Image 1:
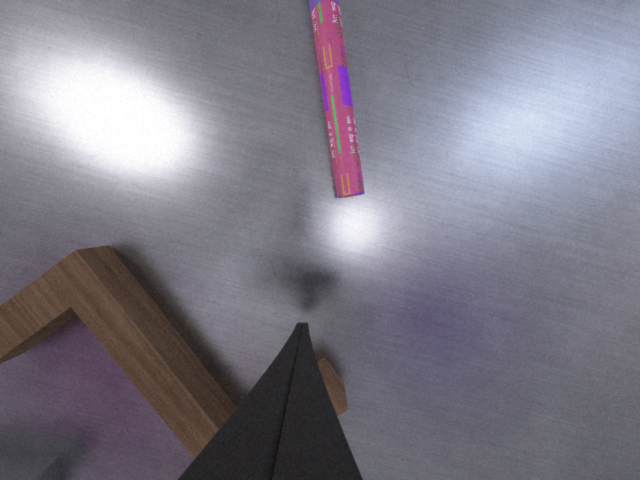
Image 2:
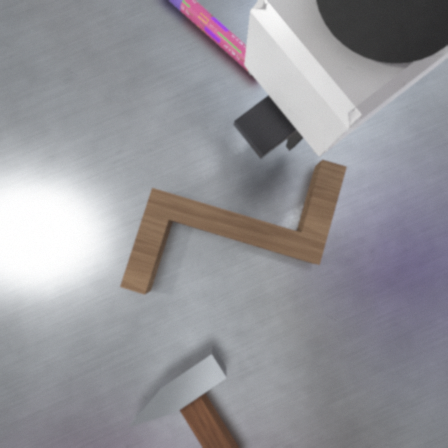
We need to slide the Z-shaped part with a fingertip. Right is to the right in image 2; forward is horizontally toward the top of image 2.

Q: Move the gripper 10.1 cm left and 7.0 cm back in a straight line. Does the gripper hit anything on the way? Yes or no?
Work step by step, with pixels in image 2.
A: Path of the gripper's tip: [289, 147] to [178, 223]
Height above the table: 1.5 cm to 1.5 cm
After 8.8 cm, a finger hits the Z-shaped part at [209, 204].
Answer: Yes
